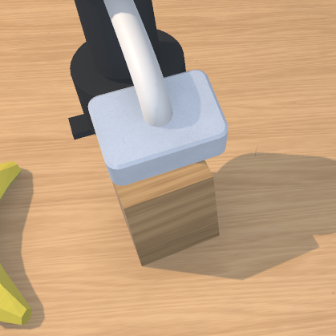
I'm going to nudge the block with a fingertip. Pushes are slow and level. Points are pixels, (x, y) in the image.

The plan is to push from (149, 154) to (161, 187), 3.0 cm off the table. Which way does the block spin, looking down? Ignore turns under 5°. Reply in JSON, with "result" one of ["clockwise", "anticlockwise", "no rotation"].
{"result": "no rotation"}
